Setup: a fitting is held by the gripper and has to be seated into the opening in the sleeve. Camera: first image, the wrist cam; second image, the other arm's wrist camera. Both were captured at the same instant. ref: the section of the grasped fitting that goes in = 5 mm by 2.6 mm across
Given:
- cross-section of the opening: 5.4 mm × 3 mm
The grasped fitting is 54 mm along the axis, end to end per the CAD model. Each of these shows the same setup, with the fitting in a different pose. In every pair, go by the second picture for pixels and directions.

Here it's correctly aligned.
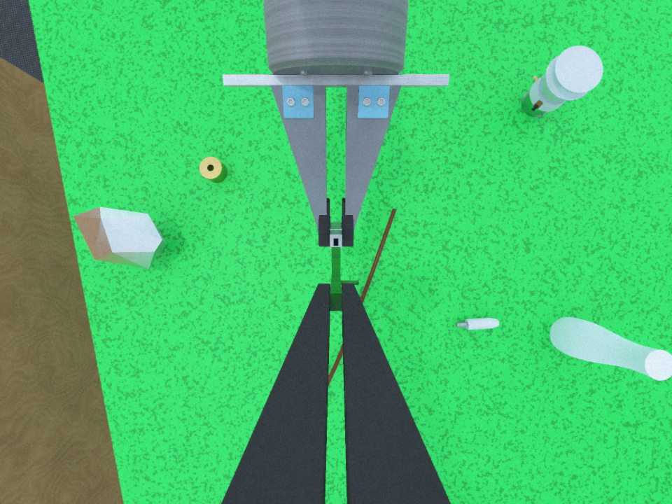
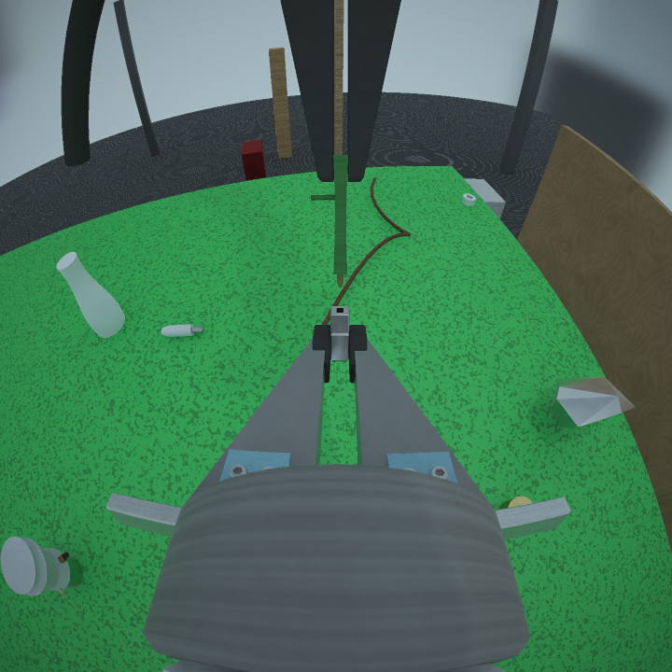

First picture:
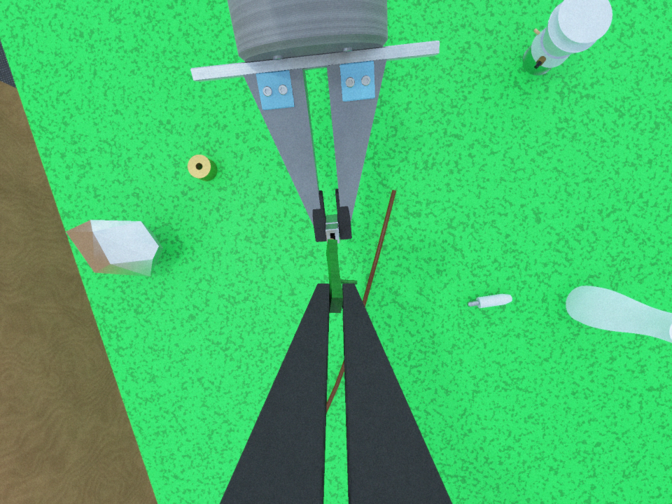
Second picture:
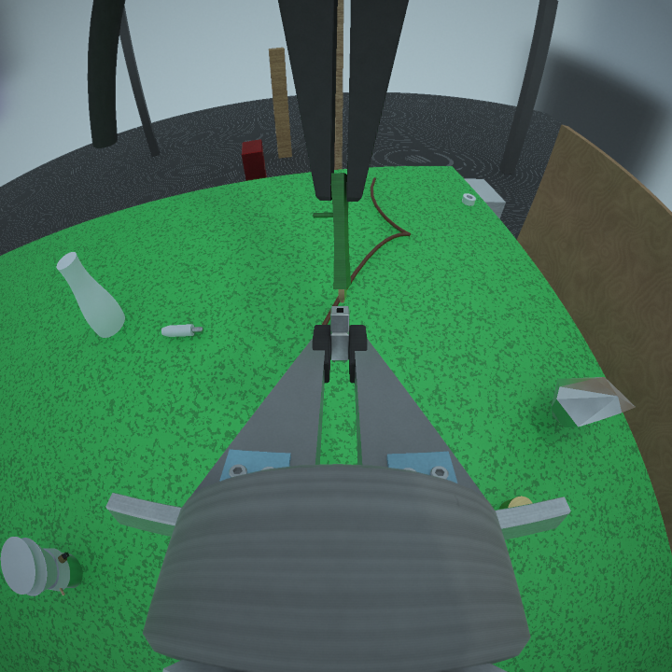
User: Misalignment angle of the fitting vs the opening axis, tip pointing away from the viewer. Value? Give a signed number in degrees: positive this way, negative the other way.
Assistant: -6
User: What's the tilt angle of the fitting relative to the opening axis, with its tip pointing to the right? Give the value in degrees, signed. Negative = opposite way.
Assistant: 2
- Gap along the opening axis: 3.6 mm

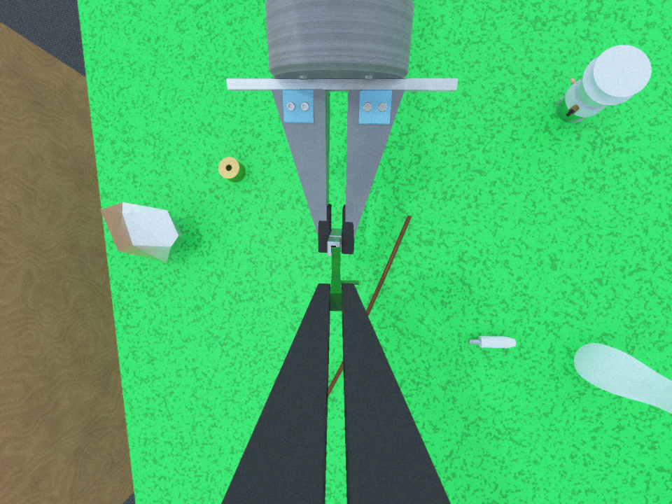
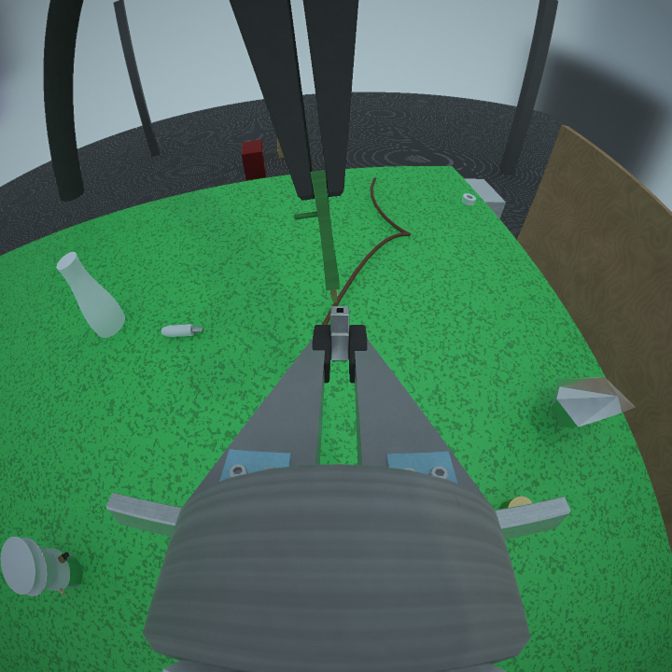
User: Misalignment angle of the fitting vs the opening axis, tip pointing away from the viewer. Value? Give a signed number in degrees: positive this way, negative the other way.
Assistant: 0
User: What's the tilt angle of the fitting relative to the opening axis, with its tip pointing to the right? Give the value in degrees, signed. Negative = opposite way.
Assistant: 7
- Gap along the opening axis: 4.8 mm

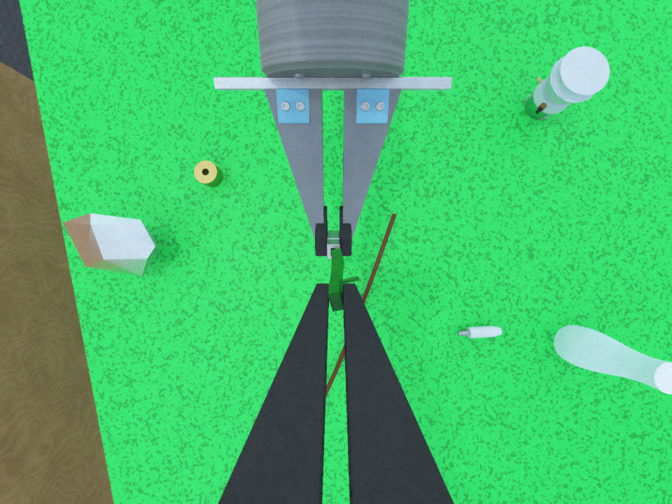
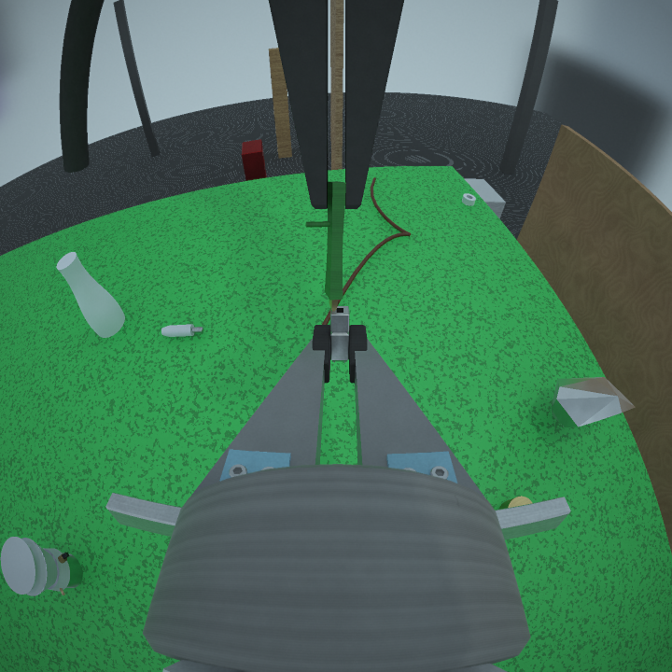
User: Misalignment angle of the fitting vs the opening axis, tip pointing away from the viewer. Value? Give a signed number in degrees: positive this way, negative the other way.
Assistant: 2
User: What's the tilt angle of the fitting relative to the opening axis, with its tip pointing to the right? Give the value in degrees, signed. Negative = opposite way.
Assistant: -2
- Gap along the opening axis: 0.2 mm

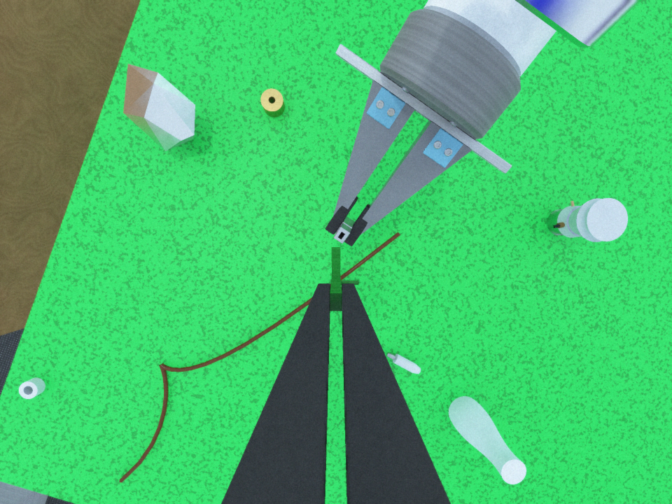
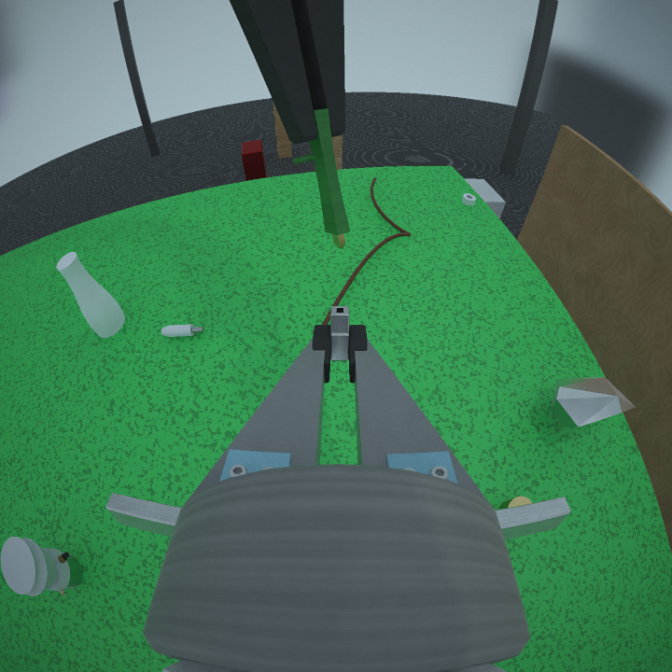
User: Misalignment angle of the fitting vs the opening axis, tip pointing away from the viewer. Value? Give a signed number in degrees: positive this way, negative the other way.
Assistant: 6
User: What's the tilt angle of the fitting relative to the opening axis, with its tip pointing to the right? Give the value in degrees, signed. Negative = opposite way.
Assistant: 10
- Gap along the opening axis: 28.1 mm

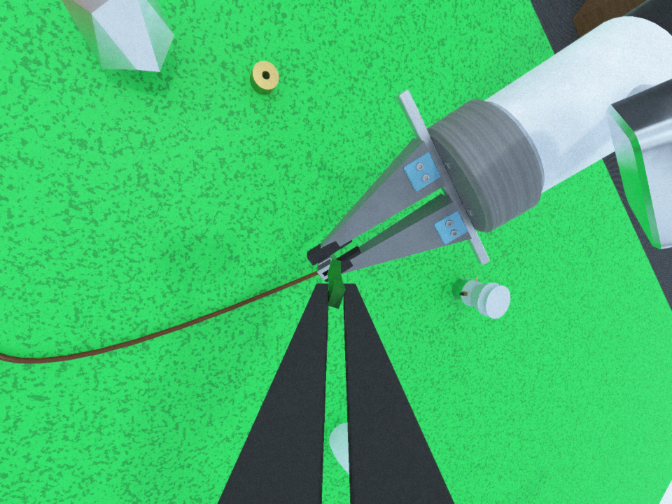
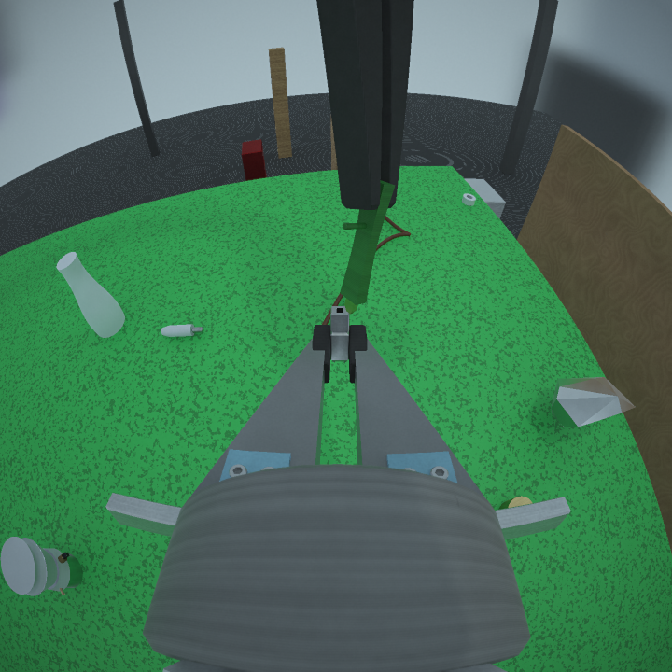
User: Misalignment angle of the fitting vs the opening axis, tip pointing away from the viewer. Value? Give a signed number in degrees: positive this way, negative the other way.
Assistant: 8
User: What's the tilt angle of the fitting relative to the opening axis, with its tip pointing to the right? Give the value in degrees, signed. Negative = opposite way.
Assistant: -10
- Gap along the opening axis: 2.2 mm
